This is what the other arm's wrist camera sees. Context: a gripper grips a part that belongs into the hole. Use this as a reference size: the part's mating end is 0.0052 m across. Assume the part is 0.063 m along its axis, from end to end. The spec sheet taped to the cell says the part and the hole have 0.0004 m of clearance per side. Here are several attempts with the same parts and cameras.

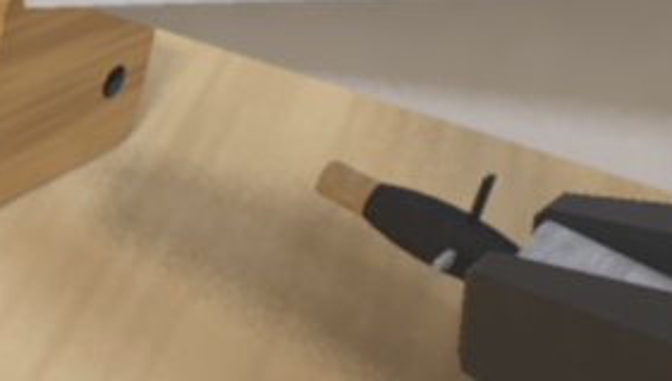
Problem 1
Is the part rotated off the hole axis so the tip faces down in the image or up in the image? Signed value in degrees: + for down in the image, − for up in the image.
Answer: -1

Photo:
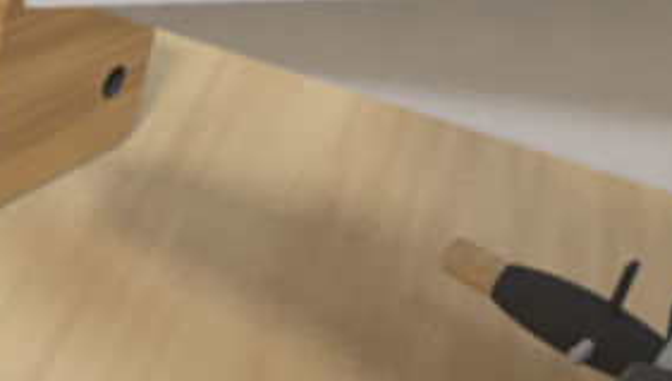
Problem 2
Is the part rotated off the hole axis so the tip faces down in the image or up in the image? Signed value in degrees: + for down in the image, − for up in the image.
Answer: -2

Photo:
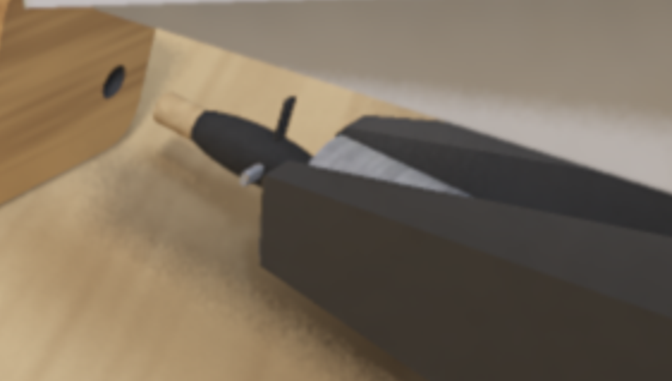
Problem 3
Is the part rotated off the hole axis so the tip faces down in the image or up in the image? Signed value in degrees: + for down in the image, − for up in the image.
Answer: 0

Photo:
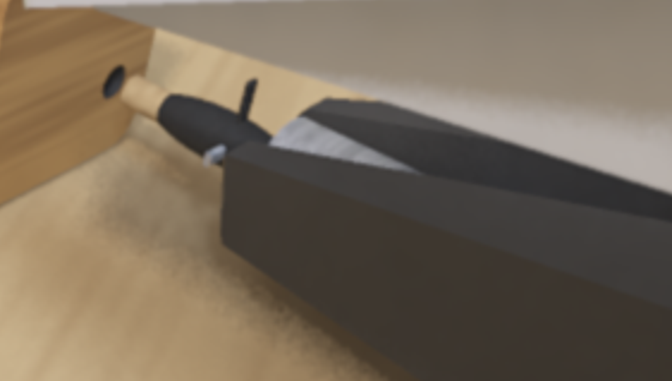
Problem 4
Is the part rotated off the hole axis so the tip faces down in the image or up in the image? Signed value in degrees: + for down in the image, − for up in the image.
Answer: 0

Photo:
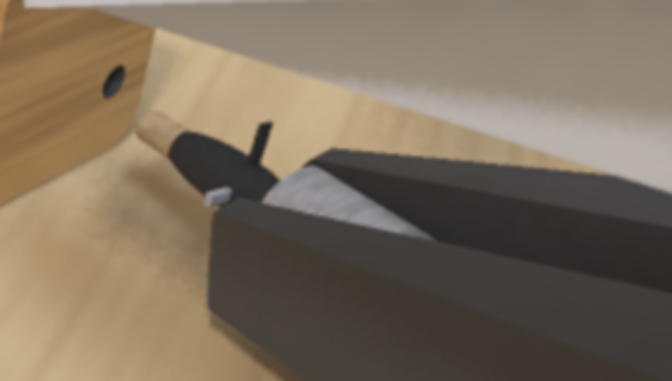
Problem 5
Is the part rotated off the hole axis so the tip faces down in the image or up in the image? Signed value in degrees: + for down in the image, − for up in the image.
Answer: -5

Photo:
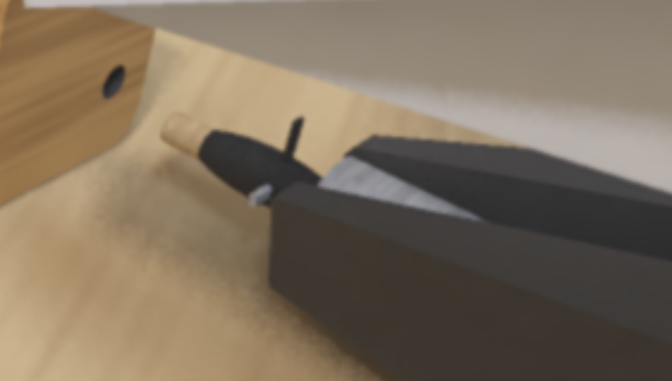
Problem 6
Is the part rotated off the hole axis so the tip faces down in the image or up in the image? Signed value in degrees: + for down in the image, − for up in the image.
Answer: 0

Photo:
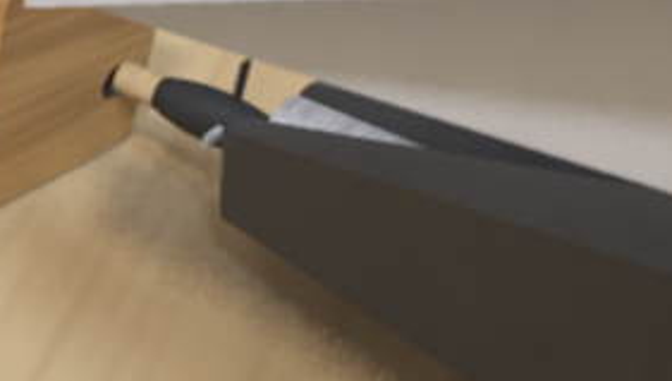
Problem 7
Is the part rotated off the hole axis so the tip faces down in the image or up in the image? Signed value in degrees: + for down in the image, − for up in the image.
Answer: +3

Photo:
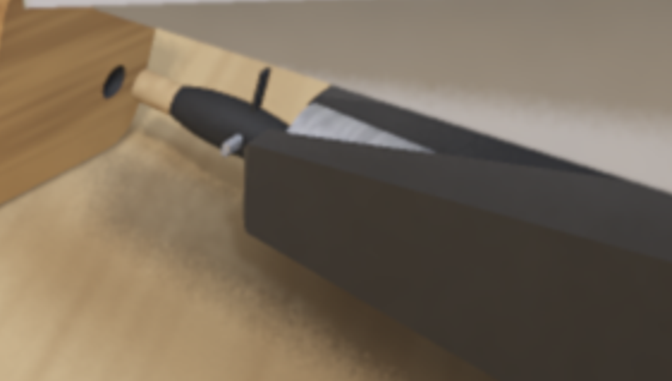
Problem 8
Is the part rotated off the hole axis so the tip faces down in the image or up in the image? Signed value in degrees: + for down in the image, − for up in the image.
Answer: +3
